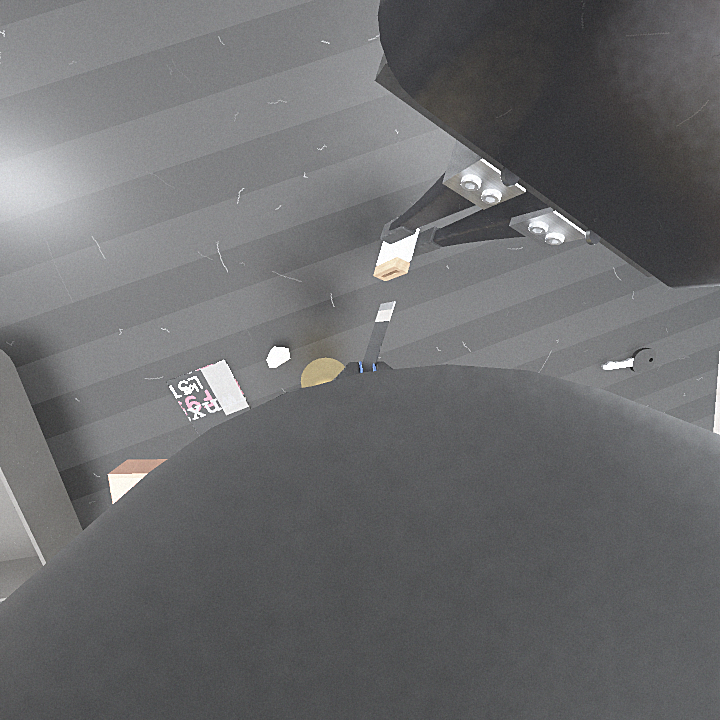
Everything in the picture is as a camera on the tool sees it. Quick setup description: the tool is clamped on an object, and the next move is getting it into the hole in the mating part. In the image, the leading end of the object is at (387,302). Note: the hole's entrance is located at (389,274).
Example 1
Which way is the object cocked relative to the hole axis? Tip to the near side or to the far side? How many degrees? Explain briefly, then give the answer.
If it were straight, the object would be seen about 75° from end-on
It's seen about 77° from end-on
Its tail end leans 77 - 75 = 2° to the far side, so its tip points to the near side
Final answer: 2 deg to the near side

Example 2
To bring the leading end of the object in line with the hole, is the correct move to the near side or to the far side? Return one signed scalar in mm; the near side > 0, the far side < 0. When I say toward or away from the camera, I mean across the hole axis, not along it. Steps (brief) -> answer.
Tip at (387,302), hole at (389,274)
Gap along the axis ≈ 14.6 mm
Pushed straight in, it lands at (395,275)
Its miss has a component of 0.2 px to the near side
Scale that way ≈ 0.69 px/mm
Offset = 0.2 / 0.69 = 0.3 mm
Final answer: -0.3

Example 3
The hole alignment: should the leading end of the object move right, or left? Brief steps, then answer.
Tip at (387,302), hole at (389,274)
Gap along the axis ≈ 14.6 mm
Pushed straight in, it lands at (395,275)
Its miss has a component of 6.3 px right
Scale that way ≈ 1.96 px/mm
Offset = 6.3 / 1.96 = 3.2 mm
Final answer: left

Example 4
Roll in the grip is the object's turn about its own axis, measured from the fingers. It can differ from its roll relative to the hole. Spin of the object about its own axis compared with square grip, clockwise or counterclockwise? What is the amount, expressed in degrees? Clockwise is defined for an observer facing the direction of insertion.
21 deg clockwise

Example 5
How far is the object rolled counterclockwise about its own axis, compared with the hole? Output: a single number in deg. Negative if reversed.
2

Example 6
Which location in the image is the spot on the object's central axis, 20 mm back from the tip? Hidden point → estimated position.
(376,340)

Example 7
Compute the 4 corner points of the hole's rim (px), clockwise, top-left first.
(380,276), (396,270), (399,271), (383,278)
